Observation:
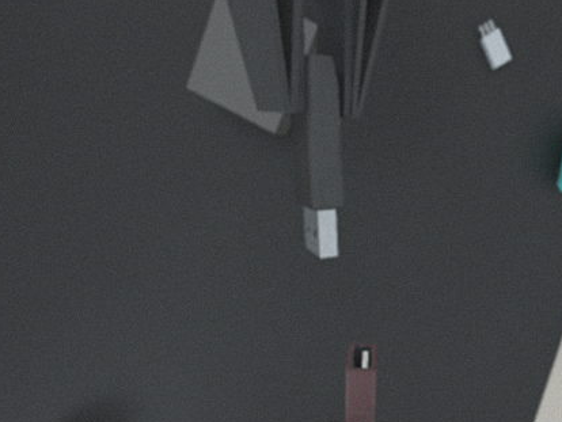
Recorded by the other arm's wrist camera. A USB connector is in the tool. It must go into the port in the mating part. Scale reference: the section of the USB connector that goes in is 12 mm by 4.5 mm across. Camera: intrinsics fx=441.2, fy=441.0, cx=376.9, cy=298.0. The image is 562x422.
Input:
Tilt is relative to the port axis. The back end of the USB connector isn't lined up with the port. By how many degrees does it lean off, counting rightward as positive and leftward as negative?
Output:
-2.4°
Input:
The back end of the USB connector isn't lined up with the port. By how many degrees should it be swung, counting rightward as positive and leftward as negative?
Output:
+2.4°
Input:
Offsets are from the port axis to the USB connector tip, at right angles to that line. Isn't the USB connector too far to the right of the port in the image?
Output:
No
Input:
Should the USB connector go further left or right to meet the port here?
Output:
right
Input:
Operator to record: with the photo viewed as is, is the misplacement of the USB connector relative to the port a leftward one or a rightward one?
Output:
Leftward
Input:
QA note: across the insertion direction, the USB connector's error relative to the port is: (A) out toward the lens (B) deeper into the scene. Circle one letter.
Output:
B
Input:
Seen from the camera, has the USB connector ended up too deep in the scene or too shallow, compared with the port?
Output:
Too deep
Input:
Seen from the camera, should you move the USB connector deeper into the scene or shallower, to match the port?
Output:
Shallower
